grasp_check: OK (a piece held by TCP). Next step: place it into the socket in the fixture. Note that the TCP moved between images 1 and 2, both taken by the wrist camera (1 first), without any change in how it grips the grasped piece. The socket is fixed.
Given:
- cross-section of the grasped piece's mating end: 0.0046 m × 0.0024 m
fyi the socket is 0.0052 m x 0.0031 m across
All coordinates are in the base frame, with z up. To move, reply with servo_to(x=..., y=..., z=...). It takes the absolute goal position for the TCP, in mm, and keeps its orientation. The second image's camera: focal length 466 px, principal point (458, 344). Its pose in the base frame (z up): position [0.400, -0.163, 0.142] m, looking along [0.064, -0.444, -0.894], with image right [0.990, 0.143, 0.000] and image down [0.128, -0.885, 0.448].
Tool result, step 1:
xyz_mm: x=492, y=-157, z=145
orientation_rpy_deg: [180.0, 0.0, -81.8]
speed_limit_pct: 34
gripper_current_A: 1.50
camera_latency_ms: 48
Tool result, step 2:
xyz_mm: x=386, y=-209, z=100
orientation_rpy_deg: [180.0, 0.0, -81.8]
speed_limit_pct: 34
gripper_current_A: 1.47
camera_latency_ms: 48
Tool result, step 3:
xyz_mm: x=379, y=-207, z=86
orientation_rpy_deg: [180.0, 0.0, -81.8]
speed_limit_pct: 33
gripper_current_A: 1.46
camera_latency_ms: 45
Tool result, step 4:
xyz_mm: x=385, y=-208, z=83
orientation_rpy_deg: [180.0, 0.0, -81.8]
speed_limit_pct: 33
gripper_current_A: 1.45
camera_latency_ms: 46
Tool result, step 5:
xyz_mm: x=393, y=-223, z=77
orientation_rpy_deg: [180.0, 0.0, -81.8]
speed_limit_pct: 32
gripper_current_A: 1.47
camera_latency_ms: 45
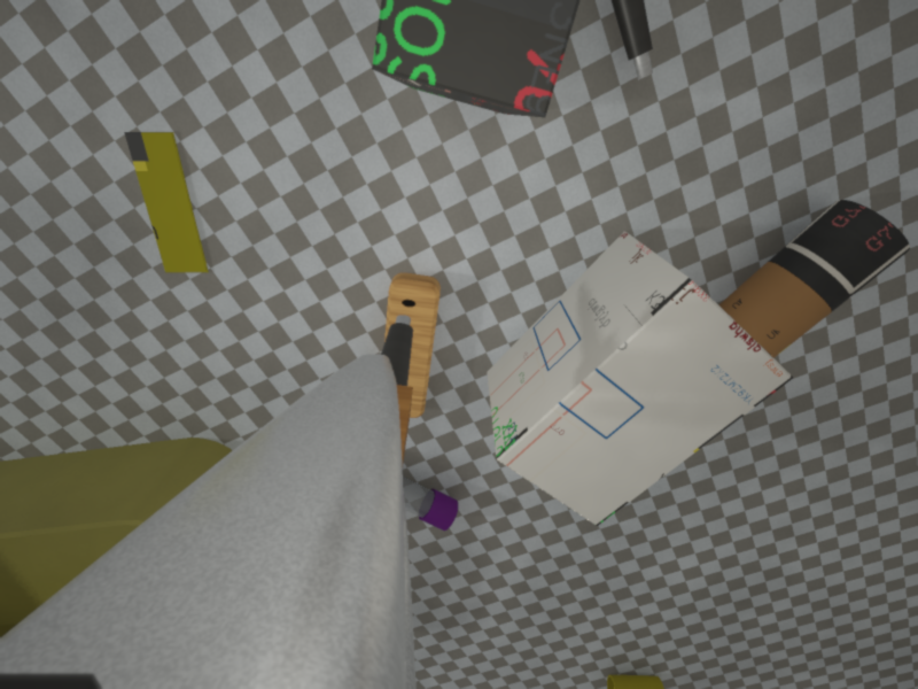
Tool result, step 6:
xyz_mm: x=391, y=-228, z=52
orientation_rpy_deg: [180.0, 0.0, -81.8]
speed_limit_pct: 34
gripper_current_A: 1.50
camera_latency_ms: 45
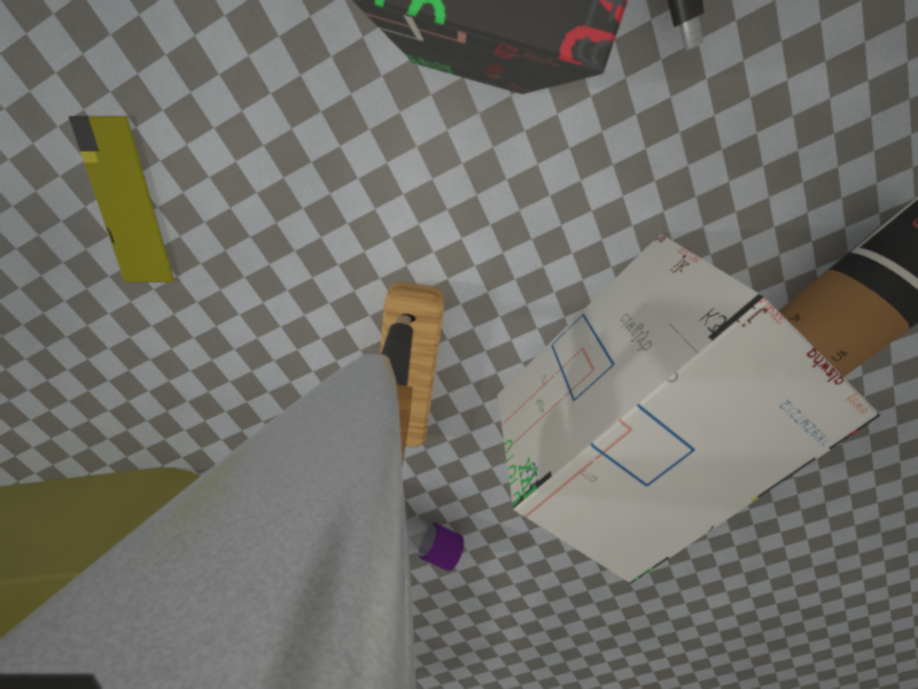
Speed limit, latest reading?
34%
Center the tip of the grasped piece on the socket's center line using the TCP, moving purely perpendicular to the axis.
servo_to(x=392, y=-228, z=52)
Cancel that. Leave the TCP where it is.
servo_to(x=391, y=-228, z=52)
